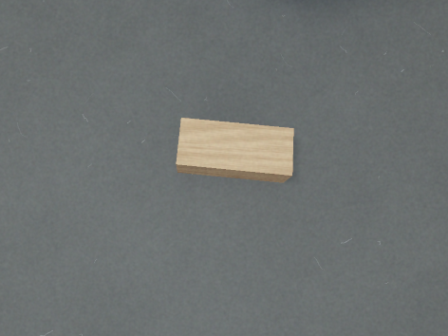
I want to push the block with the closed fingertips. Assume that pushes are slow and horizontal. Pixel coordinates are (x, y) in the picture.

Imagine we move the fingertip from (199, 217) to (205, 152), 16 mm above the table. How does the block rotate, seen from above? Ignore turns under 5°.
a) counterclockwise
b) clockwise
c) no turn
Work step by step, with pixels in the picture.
In the picture, it goes mostly up.
The center of mass is at (233, 151).
The push's line passes left of the center of mass.
Pushing up, left of the center of mass, turns it clockwise.
Answer: b
